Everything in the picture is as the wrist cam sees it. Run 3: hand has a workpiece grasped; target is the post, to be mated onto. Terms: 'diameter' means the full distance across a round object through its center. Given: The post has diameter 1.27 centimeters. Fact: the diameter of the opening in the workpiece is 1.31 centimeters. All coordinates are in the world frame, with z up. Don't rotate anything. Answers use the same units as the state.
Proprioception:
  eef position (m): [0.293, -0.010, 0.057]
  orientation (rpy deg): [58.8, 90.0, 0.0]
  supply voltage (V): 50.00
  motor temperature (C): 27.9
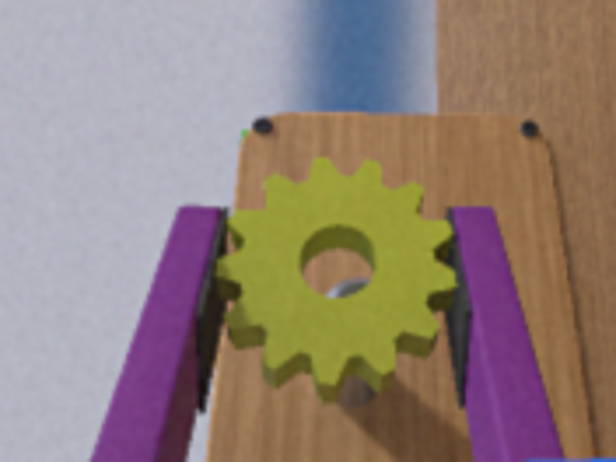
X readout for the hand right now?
0.293
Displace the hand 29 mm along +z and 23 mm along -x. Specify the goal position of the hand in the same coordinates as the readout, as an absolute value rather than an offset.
[0.270, -0.010, 0.086]
